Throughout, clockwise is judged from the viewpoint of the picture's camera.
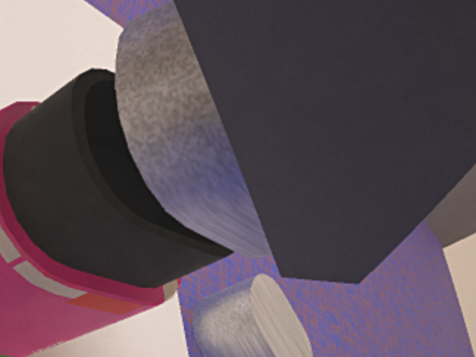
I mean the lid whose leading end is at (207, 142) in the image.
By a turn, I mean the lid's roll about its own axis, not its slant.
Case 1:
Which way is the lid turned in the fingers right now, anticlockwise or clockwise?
Anticlockwise
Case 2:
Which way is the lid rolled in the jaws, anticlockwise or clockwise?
Anticlockwise
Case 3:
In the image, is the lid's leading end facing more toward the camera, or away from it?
Away
